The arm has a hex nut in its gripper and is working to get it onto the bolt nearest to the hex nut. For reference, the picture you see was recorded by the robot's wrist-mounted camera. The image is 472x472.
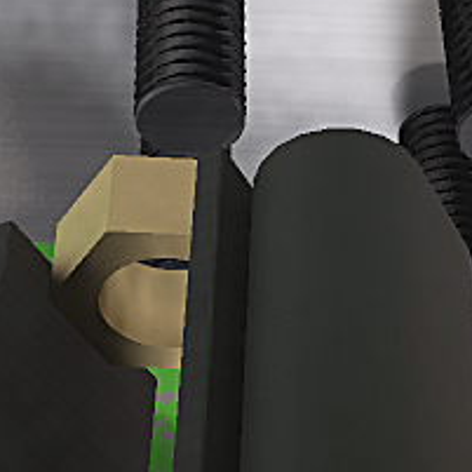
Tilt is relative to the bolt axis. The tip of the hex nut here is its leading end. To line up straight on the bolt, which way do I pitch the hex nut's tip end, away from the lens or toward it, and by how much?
Toward the lens, 6°
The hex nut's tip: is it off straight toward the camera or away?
Away, by 6°.
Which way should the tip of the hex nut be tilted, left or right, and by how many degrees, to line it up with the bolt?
Left, 2 degrees
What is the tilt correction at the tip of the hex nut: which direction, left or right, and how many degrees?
Left, 2°
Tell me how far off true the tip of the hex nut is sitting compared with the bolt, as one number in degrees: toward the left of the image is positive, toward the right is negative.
-2°
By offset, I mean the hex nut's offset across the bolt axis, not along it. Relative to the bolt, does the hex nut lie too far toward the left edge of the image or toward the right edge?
It lies too far toward the left edge.
